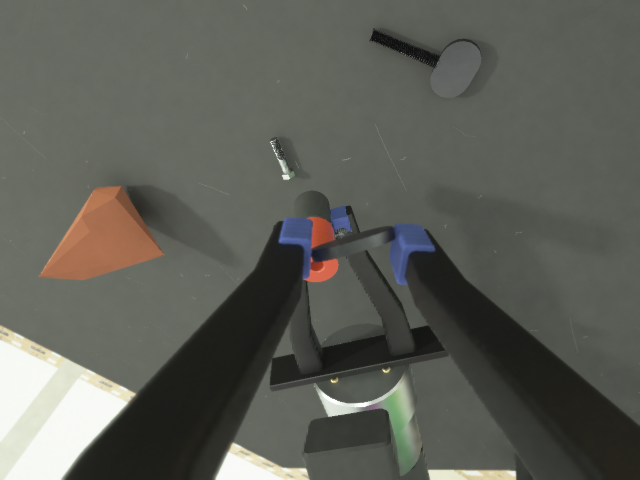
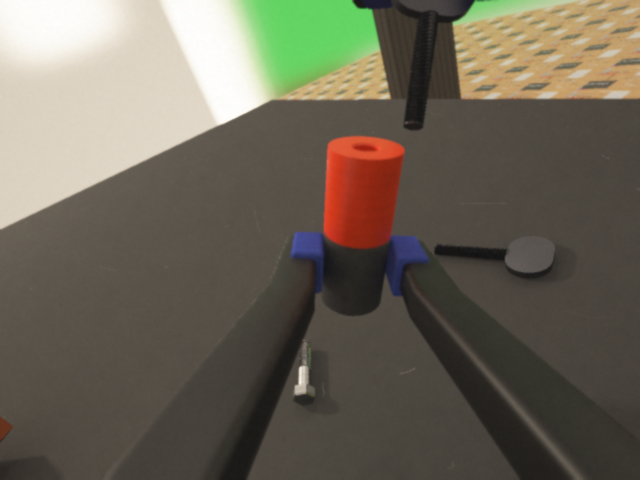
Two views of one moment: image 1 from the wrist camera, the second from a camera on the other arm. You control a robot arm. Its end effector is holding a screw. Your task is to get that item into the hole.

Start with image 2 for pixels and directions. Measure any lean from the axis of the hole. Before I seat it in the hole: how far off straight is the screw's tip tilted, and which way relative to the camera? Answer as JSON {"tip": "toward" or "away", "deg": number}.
{"tip": "toward", "deg": 35}
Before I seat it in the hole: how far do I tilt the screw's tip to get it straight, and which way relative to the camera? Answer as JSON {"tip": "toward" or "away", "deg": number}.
{"tip": "away", "deg": 35}
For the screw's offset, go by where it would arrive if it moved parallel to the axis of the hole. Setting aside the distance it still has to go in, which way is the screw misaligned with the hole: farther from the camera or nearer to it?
Farther
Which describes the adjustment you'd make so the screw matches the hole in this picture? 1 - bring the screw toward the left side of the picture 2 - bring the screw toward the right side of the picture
1
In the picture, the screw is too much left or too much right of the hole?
Too much right
